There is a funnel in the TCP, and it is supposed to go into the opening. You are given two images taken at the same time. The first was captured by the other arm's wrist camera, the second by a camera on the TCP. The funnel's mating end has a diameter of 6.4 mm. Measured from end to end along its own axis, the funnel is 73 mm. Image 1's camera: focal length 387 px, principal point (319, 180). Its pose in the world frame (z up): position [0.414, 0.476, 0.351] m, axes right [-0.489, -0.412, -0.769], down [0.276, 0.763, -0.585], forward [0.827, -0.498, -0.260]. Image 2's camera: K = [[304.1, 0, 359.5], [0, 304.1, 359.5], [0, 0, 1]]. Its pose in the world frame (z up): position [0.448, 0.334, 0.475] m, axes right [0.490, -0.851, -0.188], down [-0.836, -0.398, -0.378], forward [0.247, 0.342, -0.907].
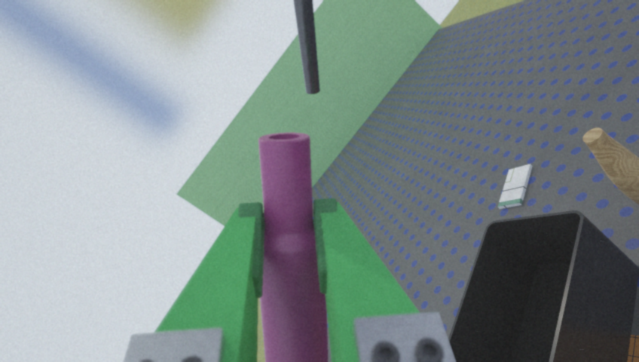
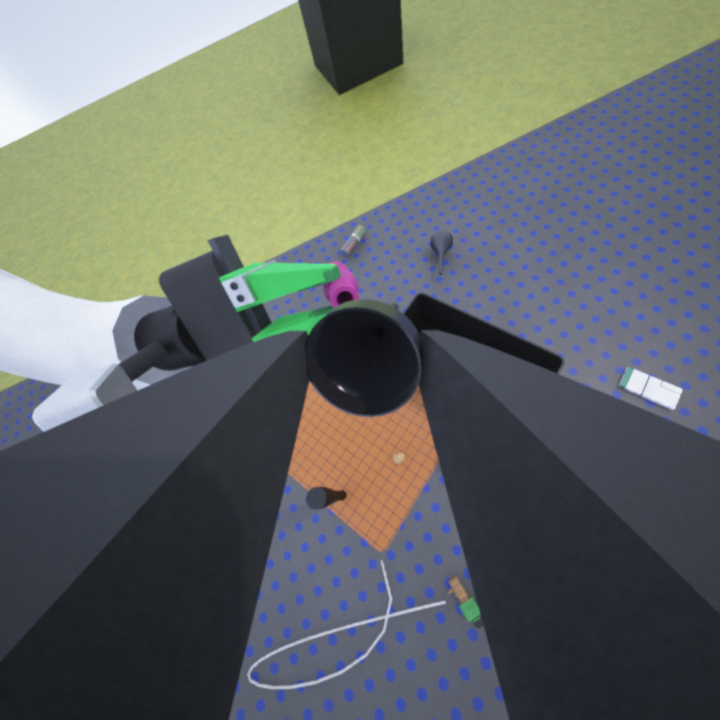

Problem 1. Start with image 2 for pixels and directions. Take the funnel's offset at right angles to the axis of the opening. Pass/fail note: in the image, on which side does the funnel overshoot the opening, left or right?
Right
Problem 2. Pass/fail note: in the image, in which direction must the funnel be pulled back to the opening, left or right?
Left
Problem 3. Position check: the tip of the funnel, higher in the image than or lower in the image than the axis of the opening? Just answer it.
Lower
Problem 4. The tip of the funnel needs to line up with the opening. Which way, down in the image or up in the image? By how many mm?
2 mm up
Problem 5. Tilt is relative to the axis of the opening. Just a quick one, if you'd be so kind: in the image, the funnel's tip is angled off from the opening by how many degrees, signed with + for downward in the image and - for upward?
-1.9°
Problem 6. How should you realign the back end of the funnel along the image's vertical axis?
Tilt it up
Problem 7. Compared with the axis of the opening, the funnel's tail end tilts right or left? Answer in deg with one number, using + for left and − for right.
21.4
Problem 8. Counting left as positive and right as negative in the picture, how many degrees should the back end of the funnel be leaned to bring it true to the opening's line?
-21.4°
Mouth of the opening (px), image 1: (284, 136)
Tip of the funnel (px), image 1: (313, 91)
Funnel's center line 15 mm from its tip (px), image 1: (308, 48)
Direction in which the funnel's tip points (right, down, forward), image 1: [0.09, 0.78, 0.62]
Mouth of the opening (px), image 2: (345, 299)
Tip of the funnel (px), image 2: (393, 307)
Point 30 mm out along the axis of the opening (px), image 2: (350, 313)
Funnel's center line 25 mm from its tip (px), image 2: (385, 321)
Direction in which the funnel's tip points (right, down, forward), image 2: [0.25, -0.41, 0.88]
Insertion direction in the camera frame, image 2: [-0.12, -0.39, 0.91]
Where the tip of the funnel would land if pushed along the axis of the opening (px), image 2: (389, 302)
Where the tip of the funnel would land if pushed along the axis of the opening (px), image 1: (314, 124)
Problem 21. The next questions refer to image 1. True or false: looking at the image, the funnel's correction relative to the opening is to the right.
False
